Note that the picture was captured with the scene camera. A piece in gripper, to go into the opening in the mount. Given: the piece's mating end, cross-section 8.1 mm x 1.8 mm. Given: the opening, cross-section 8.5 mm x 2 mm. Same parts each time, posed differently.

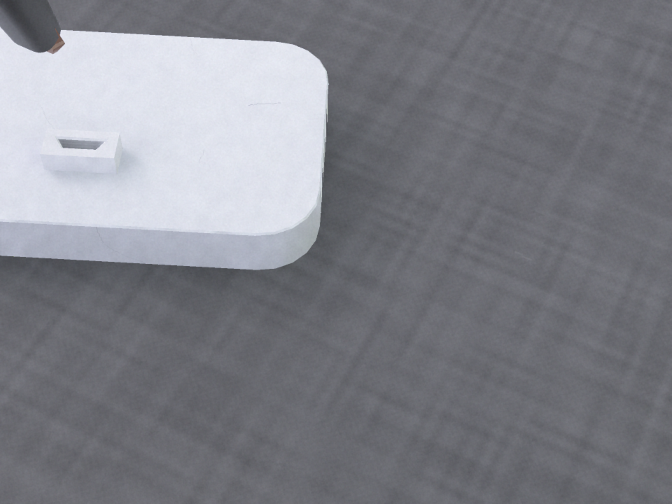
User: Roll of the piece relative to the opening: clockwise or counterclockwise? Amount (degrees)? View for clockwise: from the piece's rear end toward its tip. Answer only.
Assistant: clockwise, 23 degrees

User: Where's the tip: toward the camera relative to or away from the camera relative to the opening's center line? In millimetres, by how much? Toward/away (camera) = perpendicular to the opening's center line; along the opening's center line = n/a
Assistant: toward, 0.7 mm
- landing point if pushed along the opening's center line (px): (71, 148)

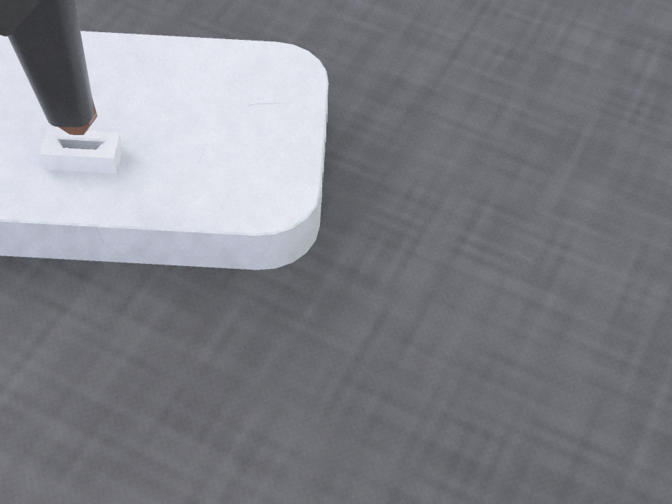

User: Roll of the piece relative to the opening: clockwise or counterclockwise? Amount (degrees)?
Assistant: counterclockwise, 4 degrees

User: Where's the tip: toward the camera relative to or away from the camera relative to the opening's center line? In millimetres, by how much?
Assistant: toward, 4.1 mm
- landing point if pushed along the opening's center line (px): (83, 160)

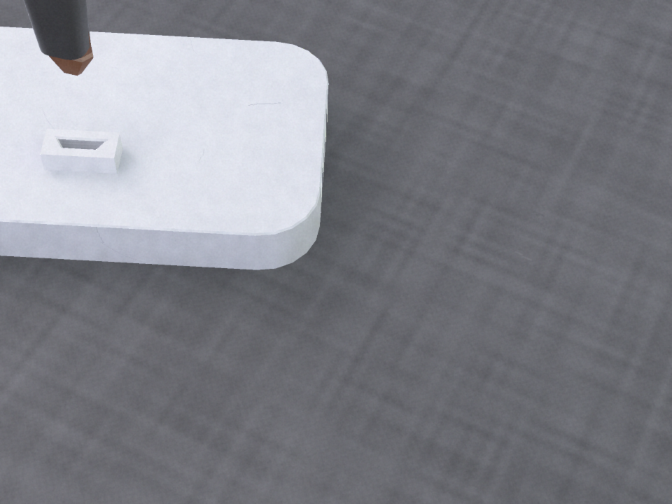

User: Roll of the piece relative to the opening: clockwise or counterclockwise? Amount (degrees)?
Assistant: clockwise, 13 degrees

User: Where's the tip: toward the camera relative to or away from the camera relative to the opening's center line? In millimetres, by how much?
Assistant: toward, 2.7 mm
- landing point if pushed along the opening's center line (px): (89, 152)

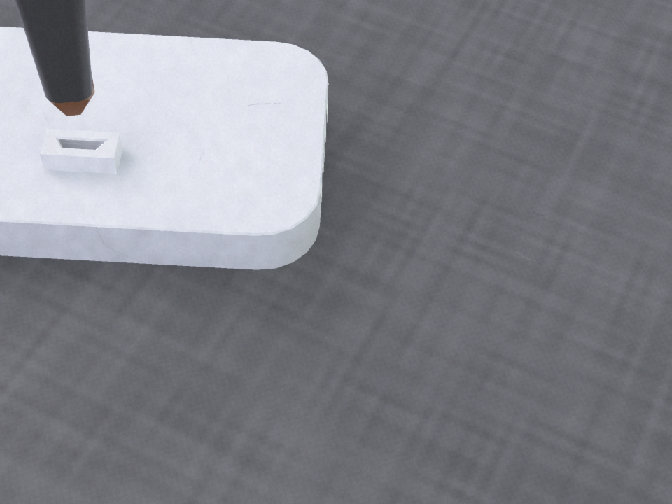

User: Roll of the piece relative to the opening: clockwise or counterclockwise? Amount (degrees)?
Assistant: counterclockwise, 14 degrees

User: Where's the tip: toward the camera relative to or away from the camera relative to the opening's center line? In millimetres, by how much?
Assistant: toward, 4.1 mm
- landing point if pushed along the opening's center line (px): (84, 159)

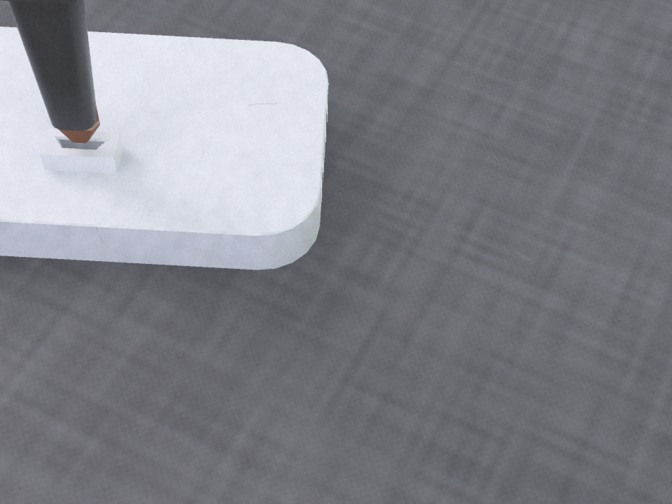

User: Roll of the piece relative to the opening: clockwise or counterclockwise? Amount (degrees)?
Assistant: 0 degrees

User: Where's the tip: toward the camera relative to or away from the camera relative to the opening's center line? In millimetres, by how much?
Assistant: 0.0 mm
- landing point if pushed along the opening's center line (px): (80, 143)

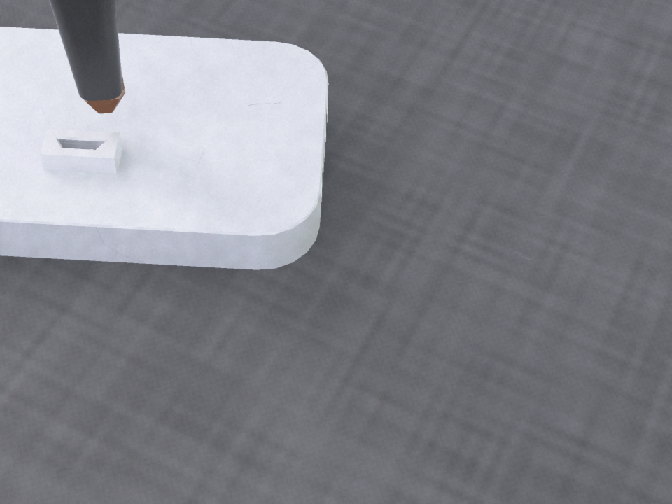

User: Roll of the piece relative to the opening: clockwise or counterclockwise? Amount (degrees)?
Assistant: counterclockwise, 9 degrees

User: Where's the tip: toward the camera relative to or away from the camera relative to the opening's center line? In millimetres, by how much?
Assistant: away, 5.1 mm
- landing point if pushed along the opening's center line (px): (106, 117)

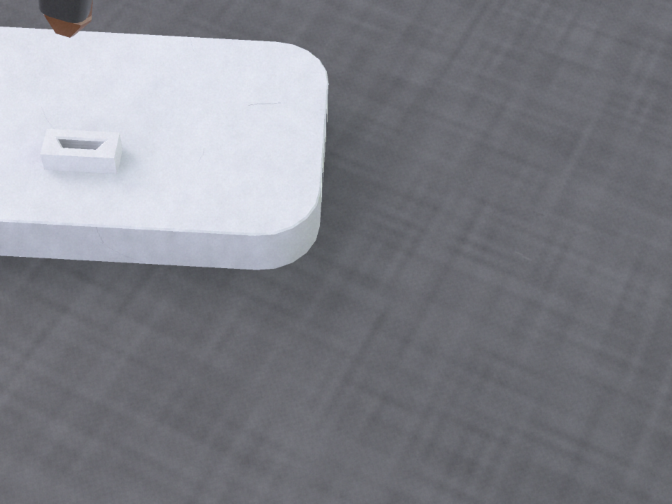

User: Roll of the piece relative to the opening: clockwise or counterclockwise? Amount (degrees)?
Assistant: clockwise, 7 degrees

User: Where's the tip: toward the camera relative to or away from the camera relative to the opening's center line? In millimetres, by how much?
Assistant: toward, 0.7 mm
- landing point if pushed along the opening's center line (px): (88, 144)

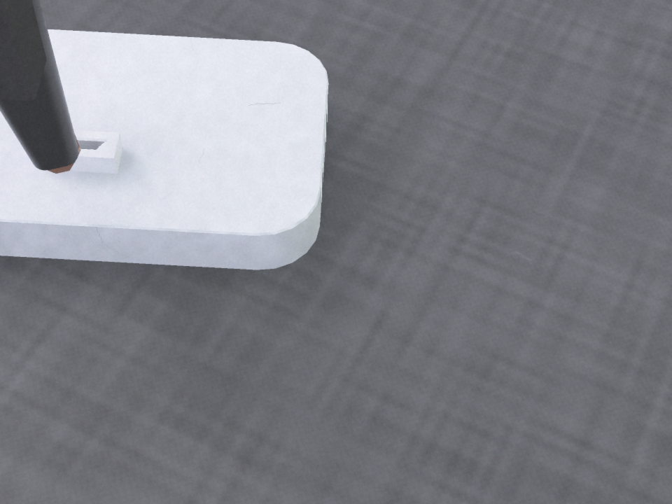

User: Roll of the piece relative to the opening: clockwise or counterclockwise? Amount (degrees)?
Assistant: counterclockwise, 18 degrees

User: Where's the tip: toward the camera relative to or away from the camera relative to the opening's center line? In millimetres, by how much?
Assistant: toward, 8.9 mm
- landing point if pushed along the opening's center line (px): (66, 184)
